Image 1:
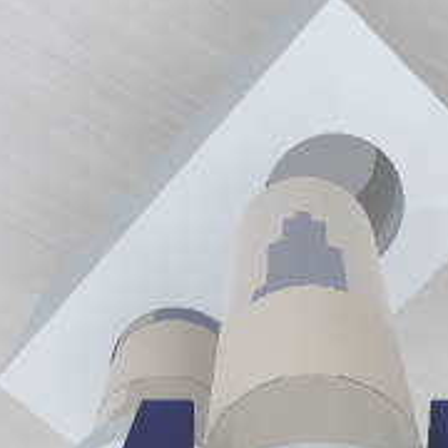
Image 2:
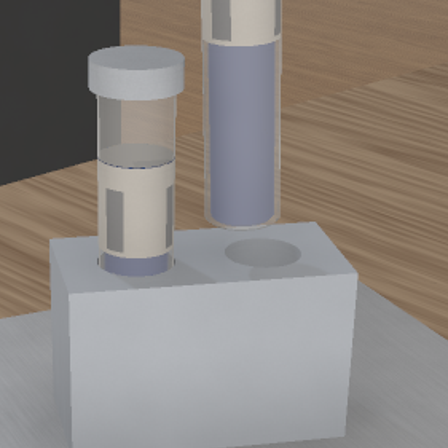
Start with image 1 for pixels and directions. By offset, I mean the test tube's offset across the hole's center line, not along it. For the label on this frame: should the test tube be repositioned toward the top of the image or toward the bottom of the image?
Top
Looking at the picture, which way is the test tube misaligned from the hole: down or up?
Down
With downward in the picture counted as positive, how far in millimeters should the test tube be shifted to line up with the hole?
-4.3 mm
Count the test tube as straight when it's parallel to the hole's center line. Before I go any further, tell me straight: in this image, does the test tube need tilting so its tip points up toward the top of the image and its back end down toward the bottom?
No
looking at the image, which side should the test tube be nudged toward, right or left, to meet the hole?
right
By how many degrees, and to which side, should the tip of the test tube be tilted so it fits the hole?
2° to the left
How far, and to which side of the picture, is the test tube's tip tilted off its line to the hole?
2° to the right
